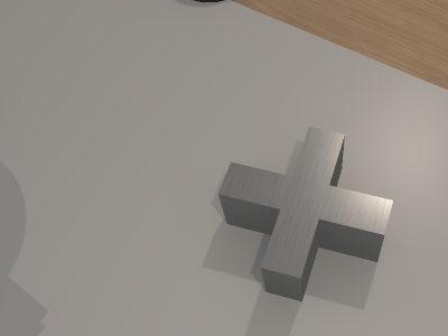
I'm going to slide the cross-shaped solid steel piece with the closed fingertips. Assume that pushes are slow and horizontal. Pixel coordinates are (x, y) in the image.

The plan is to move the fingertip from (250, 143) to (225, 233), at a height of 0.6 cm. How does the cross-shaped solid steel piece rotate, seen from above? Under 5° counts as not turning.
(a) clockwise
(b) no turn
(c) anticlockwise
c
